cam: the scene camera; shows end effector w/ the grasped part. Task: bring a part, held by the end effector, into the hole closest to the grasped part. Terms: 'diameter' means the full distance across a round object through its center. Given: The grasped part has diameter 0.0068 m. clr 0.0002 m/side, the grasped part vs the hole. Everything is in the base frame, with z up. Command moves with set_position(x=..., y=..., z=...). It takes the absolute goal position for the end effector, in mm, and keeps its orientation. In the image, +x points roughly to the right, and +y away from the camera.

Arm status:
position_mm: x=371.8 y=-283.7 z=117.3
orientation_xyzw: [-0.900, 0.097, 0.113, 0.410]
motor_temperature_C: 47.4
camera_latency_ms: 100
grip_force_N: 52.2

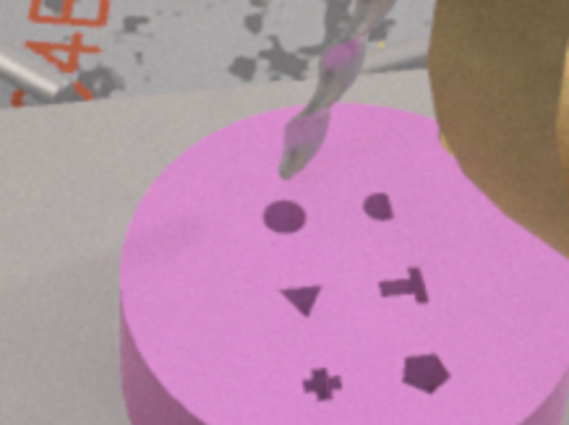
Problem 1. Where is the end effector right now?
x=371.8 y=-283.7 z=117.3

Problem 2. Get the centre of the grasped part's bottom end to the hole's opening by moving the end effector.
set_position(x=371.6, y=-287.8, z=109.3)

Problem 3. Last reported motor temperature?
47.4 C
